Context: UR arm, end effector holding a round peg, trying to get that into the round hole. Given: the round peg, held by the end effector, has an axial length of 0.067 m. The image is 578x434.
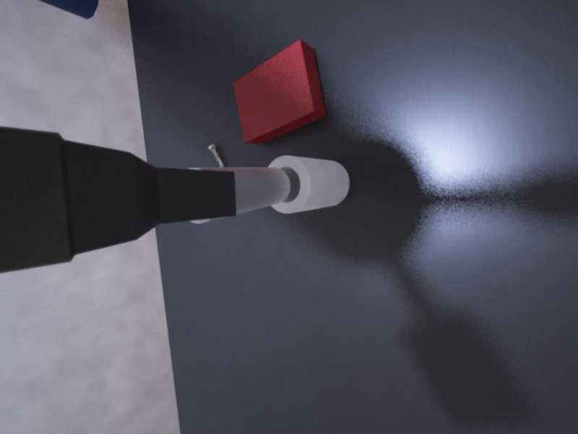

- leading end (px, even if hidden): (275, 185)
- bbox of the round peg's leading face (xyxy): [262, 171, 288, 199]
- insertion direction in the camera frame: [0.58, -0.11, 0.81]
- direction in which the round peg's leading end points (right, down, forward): [0.41, -0.16, 0.90]
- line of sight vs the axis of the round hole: 36 deg
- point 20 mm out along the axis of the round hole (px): (263, 185)
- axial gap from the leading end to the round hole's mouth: 10.1 mm
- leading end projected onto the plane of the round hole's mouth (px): (285, 185)
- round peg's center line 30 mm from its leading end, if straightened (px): (237, 186)
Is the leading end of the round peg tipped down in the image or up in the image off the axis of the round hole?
up
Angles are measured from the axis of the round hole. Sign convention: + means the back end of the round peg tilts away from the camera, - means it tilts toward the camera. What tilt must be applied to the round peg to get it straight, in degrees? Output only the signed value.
+11
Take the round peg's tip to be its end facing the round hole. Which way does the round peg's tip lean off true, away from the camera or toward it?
Away
